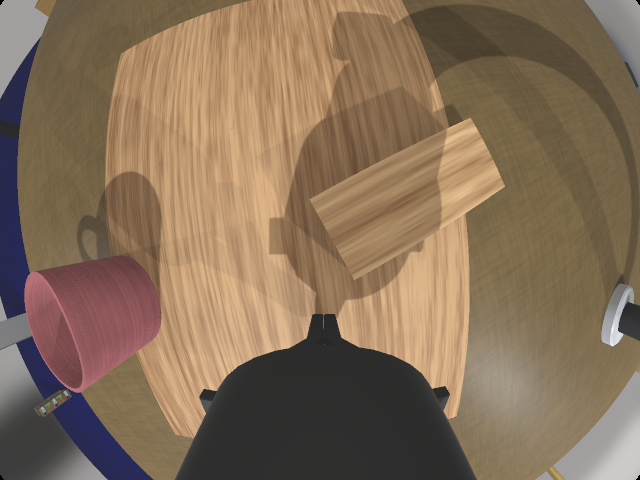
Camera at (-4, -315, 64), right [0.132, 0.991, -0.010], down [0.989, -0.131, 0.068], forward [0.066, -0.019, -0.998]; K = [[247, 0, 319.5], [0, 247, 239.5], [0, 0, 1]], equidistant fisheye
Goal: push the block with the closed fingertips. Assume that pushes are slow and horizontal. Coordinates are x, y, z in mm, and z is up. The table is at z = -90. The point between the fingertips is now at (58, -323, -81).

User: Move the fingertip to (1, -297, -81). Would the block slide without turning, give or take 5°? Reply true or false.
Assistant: false

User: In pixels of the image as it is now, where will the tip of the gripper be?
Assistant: (354, 228)

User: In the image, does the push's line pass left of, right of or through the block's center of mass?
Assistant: Left of it
